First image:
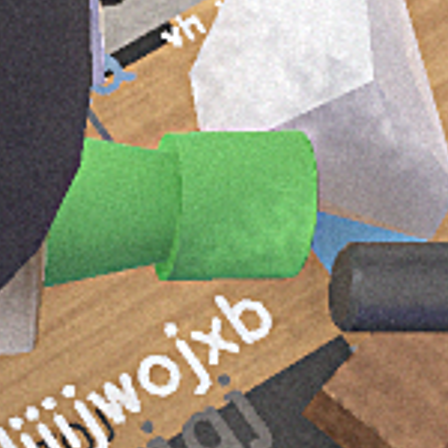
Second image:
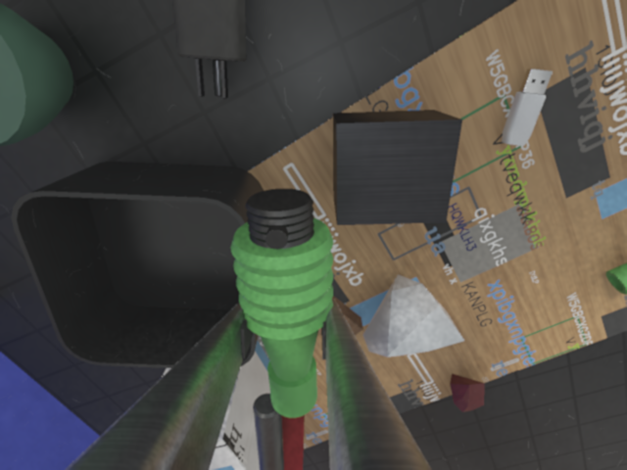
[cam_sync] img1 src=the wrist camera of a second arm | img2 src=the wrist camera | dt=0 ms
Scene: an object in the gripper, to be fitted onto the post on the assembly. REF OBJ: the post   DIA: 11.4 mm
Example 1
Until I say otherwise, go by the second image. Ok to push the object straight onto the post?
Not yet. Tilt the object's tail end 2° right, pivoting on its leading end. Shift the object 11.0 mm left and 1.9 mm away from the camera. Then push it straight on.
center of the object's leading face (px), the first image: (295, 205)
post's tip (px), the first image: (339, 287)
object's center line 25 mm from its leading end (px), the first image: (102, 208)
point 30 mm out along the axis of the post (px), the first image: (105, 286)
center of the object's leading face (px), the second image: (294, 396)
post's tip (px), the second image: (266, 403)
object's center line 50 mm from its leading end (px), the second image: (286, 295)
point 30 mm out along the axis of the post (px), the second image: (262, 348)
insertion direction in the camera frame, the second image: [-0.01, 0.89, 0.45]
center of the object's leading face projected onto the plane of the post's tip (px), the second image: (294, 404)
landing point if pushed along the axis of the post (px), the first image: (335, 205)
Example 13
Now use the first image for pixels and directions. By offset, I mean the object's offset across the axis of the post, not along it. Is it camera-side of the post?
No.
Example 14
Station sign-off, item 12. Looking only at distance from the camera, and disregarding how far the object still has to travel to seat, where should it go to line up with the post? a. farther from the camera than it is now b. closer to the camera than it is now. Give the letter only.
b
